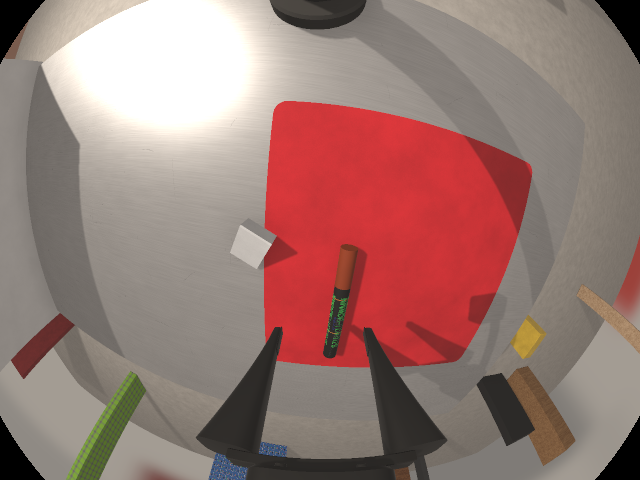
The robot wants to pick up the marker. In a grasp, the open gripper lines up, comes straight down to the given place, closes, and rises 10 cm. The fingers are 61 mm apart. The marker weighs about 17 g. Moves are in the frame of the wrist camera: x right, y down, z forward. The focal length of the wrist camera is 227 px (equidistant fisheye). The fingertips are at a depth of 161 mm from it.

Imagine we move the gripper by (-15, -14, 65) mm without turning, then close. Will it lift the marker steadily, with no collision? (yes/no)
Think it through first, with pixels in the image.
Open fingertips: (277, 293) and (337, 294)
Their height above the table: 4 mm
Way in: a finger hits the marker at (340, 302).
Answer: no

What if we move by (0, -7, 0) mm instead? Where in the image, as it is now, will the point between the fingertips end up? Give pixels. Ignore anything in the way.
(323, 322)

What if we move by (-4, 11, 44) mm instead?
(318, 324)
